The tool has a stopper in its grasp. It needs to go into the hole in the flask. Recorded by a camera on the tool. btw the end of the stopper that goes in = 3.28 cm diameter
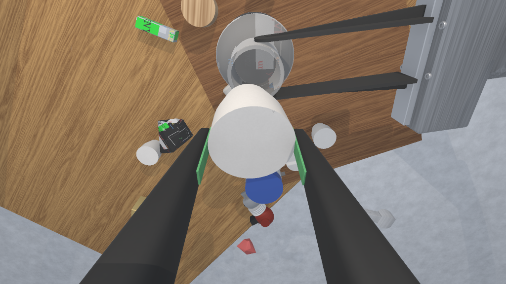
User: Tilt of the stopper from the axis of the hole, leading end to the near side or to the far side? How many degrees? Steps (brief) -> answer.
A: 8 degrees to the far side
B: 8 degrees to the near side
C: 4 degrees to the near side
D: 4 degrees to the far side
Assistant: If it were straight, the stopper would be seen about 22° from end-on
It's seen about 26° from end-on
Its rear end leans 26 - 22 = 4° to the far side, so its leading end points to the near side
Final answer: C
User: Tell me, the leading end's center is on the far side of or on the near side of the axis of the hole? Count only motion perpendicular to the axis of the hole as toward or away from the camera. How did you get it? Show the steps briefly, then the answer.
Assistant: Leading end at (247, 106), hole at (255, 75)
Gap along the axis ≈ 44.9 mm
Pushed straight in, it lands at (248, 81)
Its miss has a component of 6.6 px to the far side
Scale that way ≈ 1.47 px/mm
Offset = 6.6 / 1.47 = 4.5 mm
Final answer: far side
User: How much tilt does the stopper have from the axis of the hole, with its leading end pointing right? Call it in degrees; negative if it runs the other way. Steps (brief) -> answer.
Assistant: Leading end at (247, 106)
30 mm back along its center line: (251, 138)
If it were straight, that would be at (246, 134)
The difference has a component of 4.9 px right
At about 2.43 px/mm, that's 4.9 / 2.43 = 2.0 mm
Its rear end leans asin(2.0 / 30) = 4° that way, so its leading end points left
Final answer: -4
